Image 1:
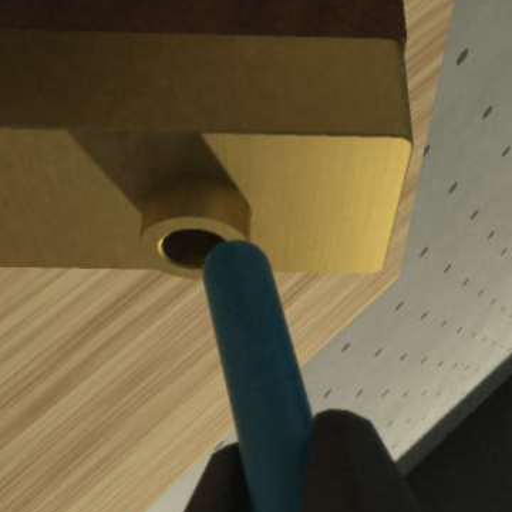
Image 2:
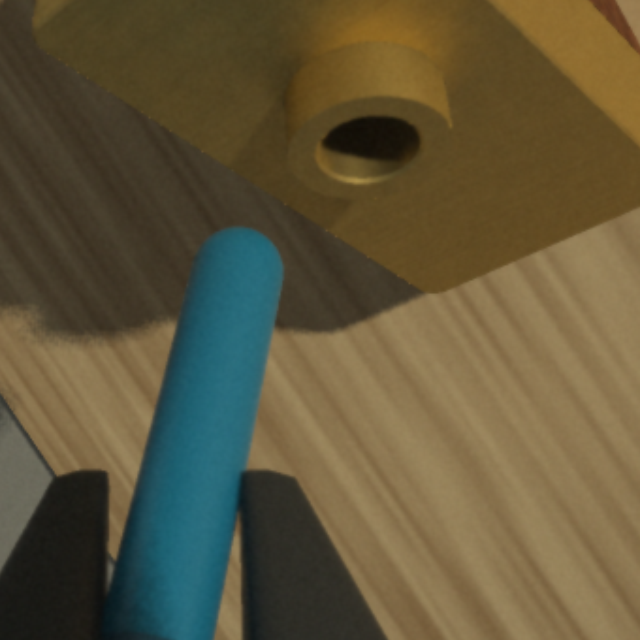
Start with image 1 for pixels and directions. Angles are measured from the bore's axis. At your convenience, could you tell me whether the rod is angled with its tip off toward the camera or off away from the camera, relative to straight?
Away
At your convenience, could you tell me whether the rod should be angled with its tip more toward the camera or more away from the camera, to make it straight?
Toward
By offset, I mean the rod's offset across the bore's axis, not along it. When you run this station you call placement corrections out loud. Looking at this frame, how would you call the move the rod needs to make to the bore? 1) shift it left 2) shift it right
1
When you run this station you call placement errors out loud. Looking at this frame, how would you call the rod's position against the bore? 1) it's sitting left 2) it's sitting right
2
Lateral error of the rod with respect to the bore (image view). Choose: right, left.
Right
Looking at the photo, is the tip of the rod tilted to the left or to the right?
To the left.
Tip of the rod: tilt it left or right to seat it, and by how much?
Right by 13°
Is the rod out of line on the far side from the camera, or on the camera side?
On the camera side, 12.1 mm.
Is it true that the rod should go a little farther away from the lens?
Yes
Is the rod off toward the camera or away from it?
toward
